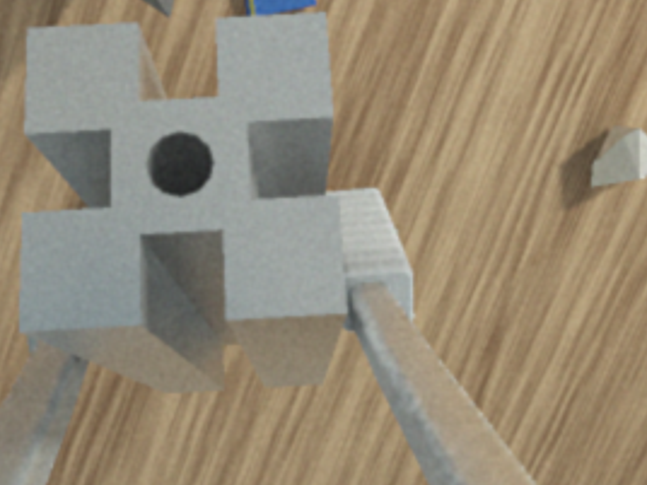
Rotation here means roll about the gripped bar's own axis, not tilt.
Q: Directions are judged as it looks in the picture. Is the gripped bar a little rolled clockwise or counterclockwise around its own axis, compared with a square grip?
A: Clockwise
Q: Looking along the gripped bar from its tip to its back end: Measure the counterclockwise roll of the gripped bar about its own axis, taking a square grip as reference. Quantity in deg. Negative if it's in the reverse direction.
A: 2
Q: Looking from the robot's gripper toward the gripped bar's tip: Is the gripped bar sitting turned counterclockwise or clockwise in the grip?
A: Clockwise
